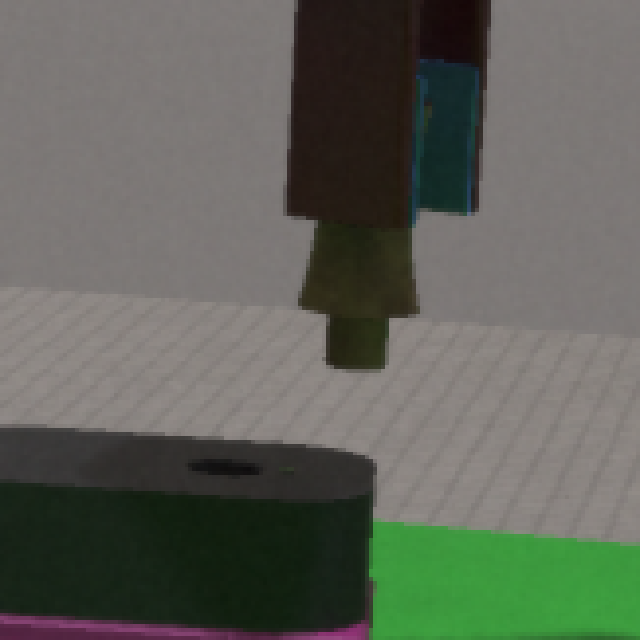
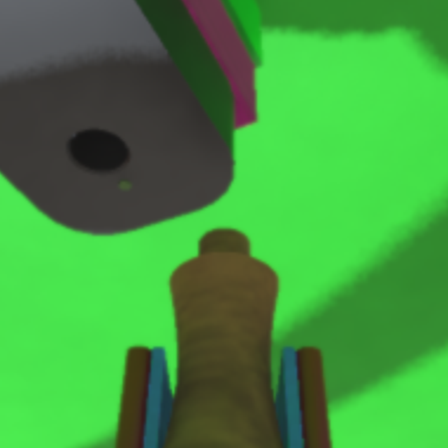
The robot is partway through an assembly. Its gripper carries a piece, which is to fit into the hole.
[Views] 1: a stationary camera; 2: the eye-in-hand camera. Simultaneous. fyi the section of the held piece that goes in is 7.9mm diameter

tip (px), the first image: [355, 365]
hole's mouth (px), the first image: [225, 467]
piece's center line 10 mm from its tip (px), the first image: [359, 288]
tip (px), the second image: [224, 243]
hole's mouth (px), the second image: [98, 152]
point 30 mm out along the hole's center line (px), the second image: [62, 326]
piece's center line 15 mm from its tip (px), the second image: [224, 333]
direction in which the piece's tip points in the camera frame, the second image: [0.02, -0.73, 0.68]
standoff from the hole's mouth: 11.5 mm
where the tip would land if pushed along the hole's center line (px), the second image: [224, 186]
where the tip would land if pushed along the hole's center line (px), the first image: [349, 453]
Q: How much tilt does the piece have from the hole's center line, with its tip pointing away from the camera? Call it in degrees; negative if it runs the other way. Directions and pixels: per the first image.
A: 0
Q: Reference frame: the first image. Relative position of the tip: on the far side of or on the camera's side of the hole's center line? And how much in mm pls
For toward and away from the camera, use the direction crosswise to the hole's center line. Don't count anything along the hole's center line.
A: 13.7 mm to the far side
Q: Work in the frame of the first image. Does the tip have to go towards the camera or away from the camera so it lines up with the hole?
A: towards
